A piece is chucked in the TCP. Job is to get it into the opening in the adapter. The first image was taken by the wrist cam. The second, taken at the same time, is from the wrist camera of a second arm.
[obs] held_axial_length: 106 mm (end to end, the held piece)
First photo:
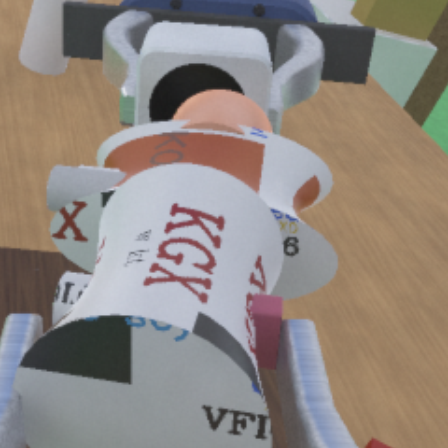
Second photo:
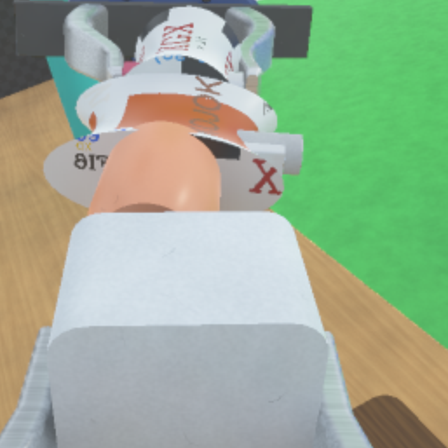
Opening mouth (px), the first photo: (197, 110)
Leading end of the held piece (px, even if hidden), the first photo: (223, 129)
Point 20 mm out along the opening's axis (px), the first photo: (195, 138)
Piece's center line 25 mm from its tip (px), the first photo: (211, 168)
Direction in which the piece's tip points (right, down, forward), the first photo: [0.19, -0.40, 0.90]
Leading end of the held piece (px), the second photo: (148, 246)
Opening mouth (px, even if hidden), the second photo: (187, 289)
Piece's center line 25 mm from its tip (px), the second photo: (162, 181)
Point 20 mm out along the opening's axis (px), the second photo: (184, 226)
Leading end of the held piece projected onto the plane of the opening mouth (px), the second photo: (146, 289)
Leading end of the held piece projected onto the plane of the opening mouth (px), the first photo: (223, 111)
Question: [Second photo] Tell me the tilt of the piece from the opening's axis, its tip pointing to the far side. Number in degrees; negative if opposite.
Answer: 0
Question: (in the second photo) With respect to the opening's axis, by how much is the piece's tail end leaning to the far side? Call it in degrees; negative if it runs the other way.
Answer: 0
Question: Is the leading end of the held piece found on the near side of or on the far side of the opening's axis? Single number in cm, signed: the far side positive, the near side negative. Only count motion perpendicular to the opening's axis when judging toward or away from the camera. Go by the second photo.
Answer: -0.02
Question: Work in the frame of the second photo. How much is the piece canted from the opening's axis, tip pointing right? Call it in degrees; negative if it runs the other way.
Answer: -6
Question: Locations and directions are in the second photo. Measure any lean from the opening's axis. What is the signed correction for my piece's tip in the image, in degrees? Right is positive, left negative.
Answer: 6°
